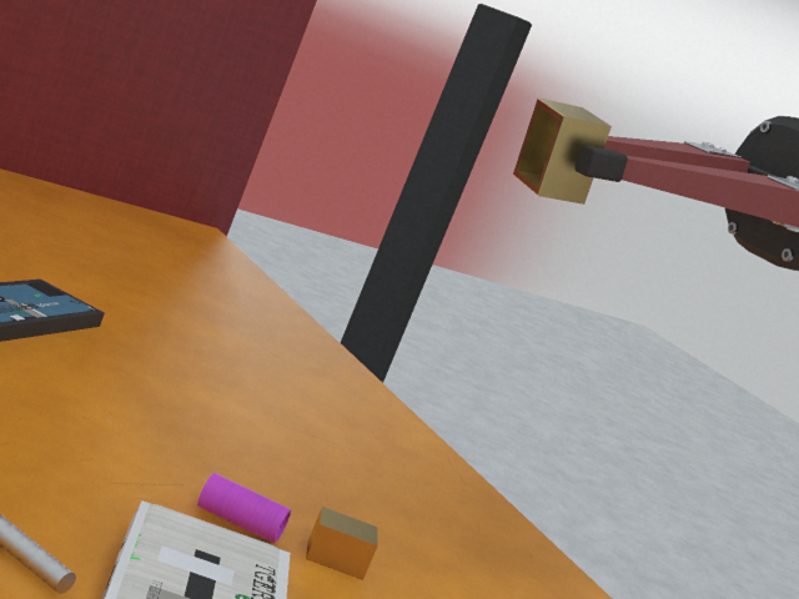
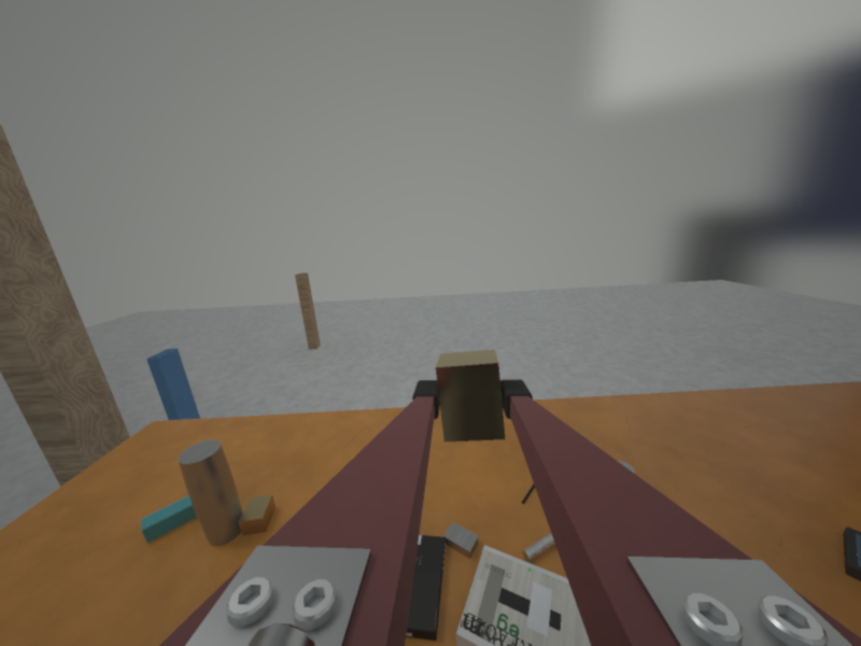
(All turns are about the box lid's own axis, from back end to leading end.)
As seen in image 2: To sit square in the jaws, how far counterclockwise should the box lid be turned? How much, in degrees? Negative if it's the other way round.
-5

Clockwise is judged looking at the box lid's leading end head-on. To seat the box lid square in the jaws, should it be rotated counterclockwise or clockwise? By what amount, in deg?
5° counterclockwise

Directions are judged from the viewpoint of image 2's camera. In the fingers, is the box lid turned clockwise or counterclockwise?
Counterclockwise

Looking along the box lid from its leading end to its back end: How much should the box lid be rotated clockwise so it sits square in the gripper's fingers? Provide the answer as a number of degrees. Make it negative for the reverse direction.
-5
